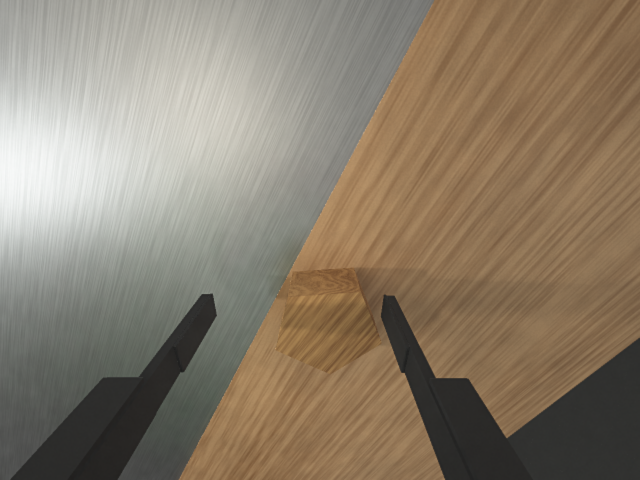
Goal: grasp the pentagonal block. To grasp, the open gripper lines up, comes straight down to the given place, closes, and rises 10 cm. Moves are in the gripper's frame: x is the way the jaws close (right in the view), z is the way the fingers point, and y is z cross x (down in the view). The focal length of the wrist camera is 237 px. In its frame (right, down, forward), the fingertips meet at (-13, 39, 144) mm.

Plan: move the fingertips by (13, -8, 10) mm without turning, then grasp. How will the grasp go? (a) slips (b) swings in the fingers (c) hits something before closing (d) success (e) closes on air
d

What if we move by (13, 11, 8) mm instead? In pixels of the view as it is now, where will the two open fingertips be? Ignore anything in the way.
(243, 310) and (396, 311)

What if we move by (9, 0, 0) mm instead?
(230, 304) and (396, 305)

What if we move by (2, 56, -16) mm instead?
(221, 394) and (381, 394)

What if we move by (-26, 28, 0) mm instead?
(182, 340) and (338, 341)

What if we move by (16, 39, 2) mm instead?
(249, 349) and (398, 350)

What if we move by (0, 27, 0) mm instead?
(221, 339) and (377, 339)
